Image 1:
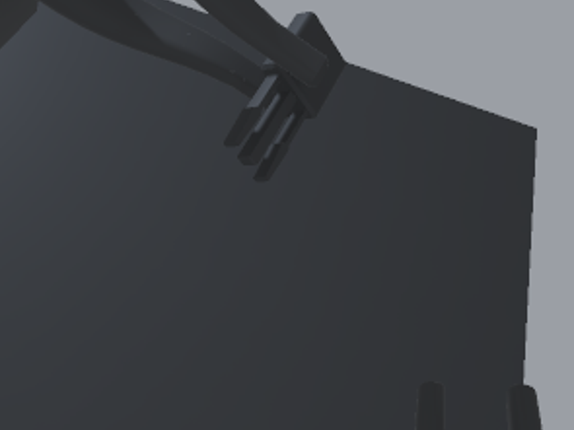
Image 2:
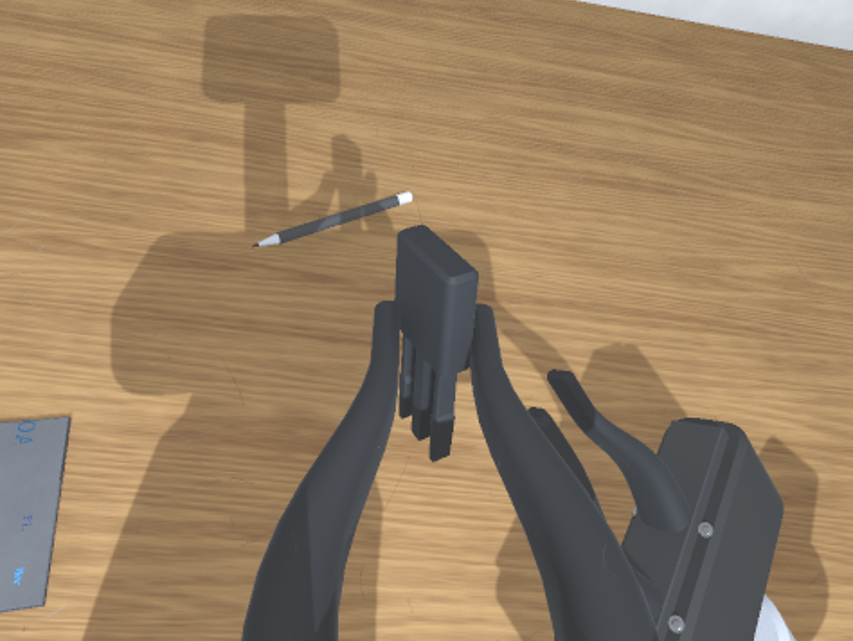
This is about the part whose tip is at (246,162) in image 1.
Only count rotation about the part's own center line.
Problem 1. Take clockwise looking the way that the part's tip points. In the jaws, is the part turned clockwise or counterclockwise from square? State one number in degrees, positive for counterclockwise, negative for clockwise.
30.8
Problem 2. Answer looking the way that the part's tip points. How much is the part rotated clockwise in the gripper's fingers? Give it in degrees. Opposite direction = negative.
-30.8
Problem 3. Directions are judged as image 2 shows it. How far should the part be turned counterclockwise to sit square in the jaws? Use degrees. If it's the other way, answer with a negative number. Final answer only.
-30.8
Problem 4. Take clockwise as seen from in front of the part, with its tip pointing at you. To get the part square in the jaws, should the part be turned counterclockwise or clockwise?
counterclockwise
